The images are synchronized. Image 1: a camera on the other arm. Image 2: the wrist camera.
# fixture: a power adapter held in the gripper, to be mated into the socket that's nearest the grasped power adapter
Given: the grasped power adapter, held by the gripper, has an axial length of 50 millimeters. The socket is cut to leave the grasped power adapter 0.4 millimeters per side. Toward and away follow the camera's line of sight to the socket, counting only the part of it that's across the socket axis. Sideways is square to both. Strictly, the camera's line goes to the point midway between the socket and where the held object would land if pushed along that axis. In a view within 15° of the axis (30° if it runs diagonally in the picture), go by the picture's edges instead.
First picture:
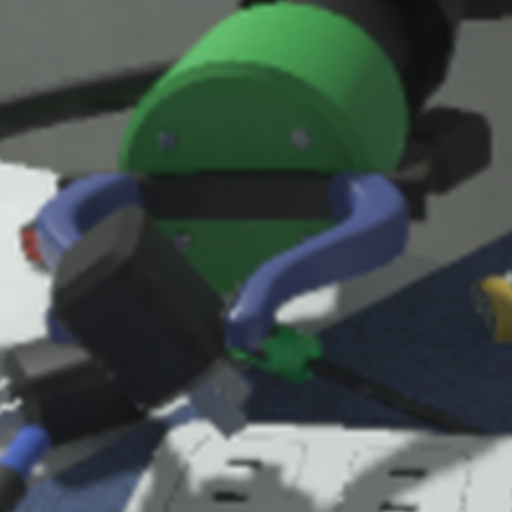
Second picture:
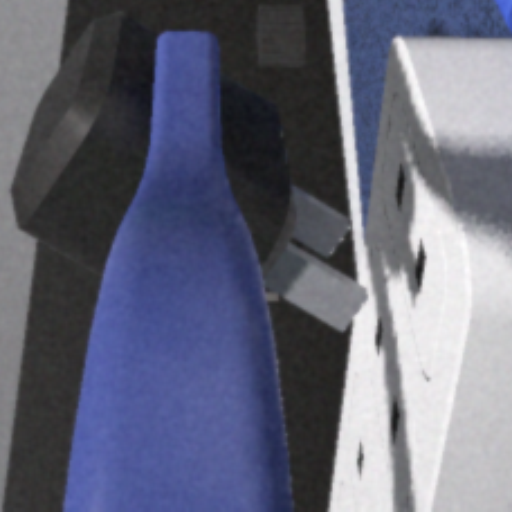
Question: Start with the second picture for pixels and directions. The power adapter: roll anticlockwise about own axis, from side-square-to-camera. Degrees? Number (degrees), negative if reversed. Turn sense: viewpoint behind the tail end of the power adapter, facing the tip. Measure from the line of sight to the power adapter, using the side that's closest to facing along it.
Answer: -33
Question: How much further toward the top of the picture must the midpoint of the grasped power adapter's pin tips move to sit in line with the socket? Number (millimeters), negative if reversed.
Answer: 6.2
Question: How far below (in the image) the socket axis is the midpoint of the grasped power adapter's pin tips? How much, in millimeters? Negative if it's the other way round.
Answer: 6.2
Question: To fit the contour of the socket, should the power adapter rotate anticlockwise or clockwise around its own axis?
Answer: clockwise
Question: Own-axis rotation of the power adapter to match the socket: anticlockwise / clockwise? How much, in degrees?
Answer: clockwise, 13 deg
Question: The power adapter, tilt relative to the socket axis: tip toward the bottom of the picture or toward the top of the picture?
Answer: down
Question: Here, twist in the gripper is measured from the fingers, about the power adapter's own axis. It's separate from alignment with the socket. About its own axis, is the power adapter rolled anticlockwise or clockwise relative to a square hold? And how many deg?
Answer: anticlockwise, 16 deg
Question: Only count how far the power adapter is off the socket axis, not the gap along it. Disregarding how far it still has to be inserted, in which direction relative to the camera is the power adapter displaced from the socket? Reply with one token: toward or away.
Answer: toward
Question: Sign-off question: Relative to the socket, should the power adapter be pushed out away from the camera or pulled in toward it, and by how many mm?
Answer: Out away from the camera, 4.9 mm
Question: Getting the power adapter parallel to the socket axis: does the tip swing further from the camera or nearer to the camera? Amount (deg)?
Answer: nearer, 22 deg
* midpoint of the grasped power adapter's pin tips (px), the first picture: (239, 416)
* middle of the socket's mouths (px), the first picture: (237, 479)
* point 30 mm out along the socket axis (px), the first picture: (221, 358)
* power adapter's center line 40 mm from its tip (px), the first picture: (118, 284)
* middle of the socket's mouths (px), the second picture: (409, 224)
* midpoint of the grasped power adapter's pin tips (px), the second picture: (347, 273)
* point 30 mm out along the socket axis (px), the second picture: (216, 221)
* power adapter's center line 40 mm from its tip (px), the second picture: (114, 134)
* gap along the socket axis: 11.0 mm
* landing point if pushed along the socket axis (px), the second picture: (423, 274)
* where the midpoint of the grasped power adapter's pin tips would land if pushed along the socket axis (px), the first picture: (245, 458)
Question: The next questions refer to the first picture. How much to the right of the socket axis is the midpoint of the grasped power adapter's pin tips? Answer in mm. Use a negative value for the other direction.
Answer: 2.2
